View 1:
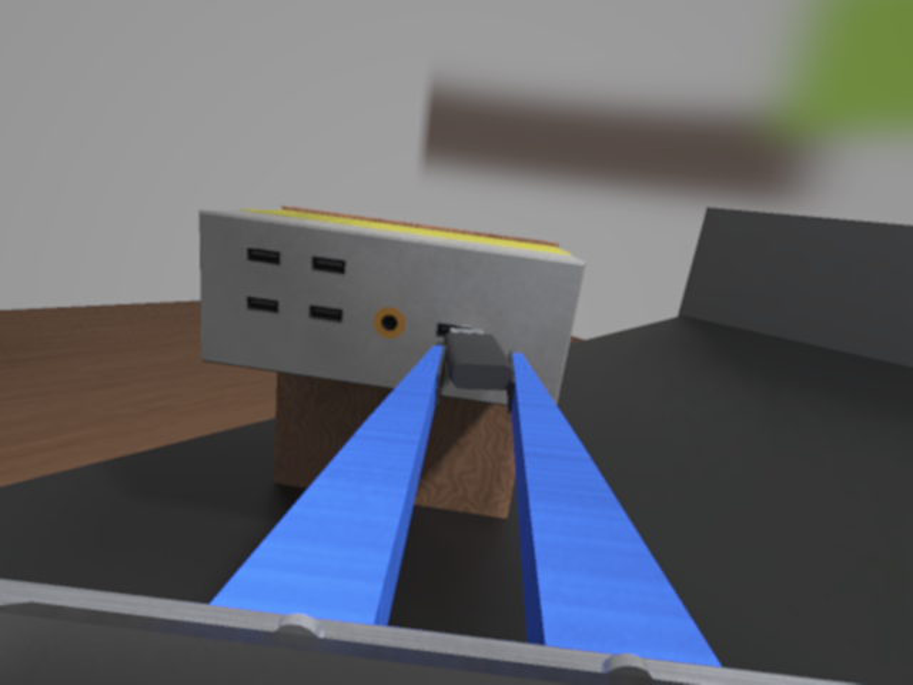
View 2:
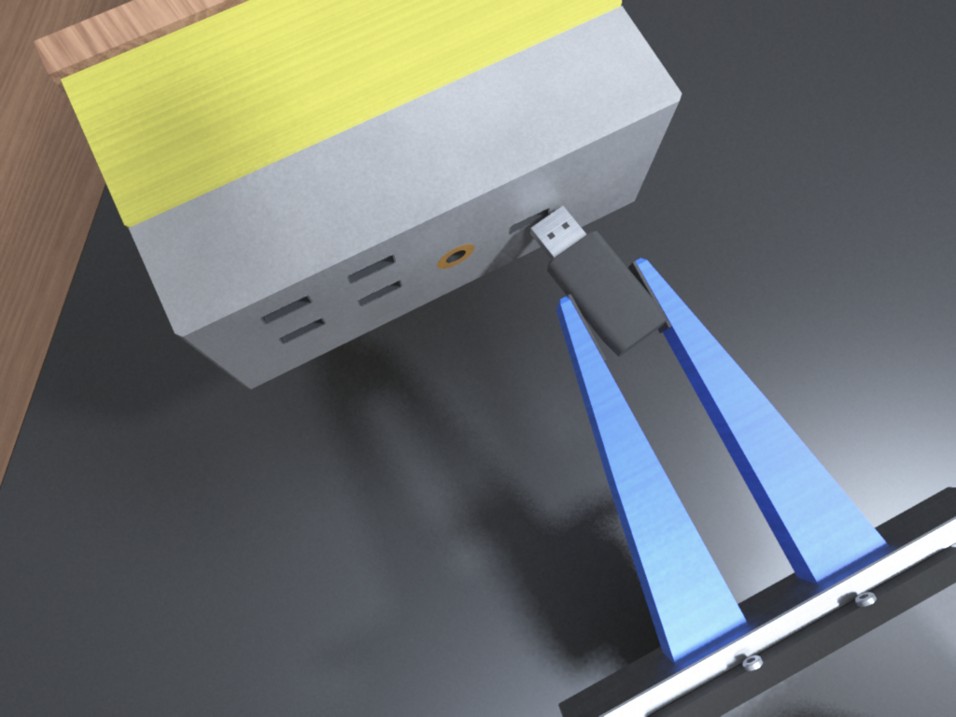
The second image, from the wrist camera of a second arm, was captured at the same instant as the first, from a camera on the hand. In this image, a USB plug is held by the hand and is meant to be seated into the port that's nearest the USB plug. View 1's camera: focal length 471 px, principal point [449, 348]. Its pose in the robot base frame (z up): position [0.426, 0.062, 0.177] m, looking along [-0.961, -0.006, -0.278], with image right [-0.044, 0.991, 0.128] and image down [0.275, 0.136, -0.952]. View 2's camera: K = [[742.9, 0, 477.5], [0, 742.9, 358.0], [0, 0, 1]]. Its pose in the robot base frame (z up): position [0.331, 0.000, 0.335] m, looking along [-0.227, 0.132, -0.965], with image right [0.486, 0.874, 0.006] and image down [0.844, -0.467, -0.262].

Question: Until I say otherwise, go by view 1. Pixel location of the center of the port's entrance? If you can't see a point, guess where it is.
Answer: [453, 331]
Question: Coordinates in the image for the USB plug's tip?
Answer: [465, 334]
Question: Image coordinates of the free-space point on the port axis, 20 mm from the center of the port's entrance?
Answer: [450, 346]
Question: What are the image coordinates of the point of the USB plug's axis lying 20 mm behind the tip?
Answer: [472, 350]
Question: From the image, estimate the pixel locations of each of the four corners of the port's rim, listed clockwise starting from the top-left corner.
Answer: [437, 322], [471, 327], [469, 340], [436, 336]
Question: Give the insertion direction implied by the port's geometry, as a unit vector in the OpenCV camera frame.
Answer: [0.07, -0.27, 0.96]
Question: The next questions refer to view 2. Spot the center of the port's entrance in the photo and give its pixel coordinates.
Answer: [529, 221]
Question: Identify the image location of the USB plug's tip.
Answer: [546, 219]
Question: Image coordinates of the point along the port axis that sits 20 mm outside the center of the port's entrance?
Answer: [562, 276]
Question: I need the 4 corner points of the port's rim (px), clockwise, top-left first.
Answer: [510, 226], [548, 207], [547, 215], [510, 233]
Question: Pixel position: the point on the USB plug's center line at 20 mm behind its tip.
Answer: [587, 270]
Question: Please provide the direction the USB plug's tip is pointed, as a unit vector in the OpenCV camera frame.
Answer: [-0.58, -0.78, 0.21]
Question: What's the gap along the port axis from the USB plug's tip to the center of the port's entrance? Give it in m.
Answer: 0.002 m
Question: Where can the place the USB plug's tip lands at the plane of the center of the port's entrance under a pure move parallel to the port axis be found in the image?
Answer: [543, 214]
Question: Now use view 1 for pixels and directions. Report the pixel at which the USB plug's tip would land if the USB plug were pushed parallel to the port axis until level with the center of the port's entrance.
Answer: [465, 333]
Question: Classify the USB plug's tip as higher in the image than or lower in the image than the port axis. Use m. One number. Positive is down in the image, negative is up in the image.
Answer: 0.001
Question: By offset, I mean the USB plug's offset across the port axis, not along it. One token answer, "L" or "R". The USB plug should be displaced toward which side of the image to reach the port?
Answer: L
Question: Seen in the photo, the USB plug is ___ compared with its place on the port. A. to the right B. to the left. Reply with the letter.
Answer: A
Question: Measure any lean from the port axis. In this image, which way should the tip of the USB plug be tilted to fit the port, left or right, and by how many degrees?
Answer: Right, 7.9 degrees
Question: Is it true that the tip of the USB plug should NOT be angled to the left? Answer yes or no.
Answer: yes
